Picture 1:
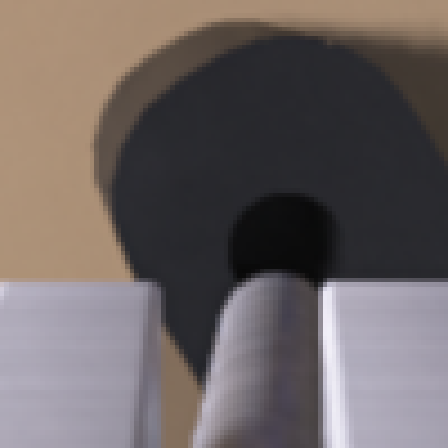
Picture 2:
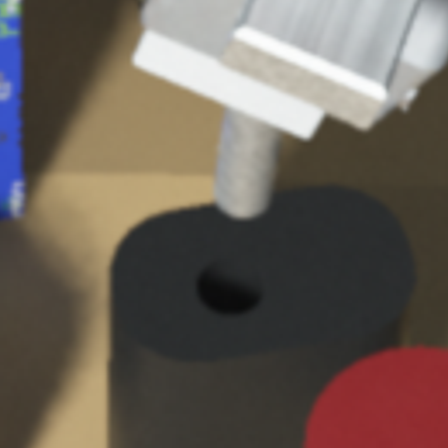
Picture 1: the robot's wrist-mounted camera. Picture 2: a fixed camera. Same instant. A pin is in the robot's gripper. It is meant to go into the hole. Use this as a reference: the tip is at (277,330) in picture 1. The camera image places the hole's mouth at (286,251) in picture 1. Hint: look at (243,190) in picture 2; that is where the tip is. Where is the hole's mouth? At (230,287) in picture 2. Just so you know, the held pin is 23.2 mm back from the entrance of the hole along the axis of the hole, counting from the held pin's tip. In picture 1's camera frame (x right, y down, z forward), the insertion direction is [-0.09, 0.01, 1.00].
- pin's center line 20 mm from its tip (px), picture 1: (265,427)
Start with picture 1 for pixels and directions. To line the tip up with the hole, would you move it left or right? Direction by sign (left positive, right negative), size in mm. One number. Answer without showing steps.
-3.0
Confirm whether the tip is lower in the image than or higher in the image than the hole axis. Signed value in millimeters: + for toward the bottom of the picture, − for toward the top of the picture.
1.6
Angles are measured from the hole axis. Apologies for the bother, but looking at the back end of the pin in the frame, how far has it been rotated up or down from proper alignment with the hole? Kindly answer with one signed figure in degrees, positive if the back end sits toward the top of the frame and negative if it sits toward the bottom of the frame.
-5°
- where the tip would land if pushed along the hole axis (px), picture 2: (235,312)
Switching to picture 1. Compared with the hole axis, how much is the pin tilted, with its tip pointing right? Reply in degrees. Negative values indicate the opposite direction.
8
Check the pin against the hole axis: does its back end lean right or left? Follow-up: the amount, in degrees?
left, 8°
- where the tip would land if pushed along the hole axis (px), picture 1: (240,277)
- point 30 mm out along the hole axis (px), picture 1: (347,317)
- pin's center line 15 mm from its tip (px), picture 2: (253,125)
